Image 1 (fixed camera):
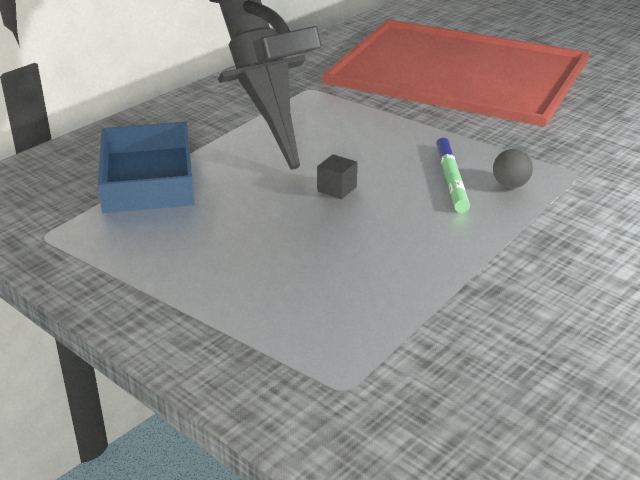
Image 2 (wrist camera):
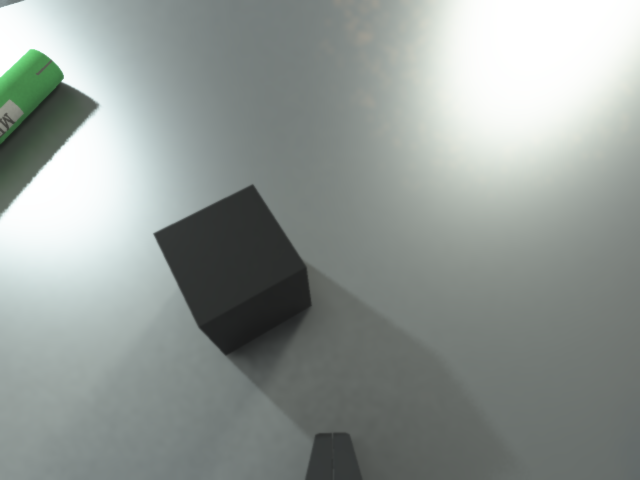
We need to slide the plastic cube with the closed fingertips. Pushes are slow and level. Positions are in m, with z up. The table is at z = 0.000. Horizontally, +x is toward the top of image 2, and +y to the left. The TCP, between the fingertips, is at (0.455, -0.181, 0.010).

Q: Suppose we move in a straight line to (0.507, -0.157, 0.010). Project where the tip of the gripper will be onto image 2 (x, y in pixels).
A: (255, 267)

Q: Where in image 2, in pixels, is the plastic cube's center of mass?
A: (238, 272)

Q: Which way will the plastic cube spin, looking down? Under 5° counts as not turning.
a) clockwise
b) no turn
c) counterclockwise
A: c

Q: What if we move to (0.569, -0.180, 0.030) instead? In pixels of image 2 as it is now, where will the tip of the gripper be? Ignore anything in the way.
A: (326, 80)

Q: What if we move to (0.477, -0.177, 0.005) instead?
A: (319, 365)
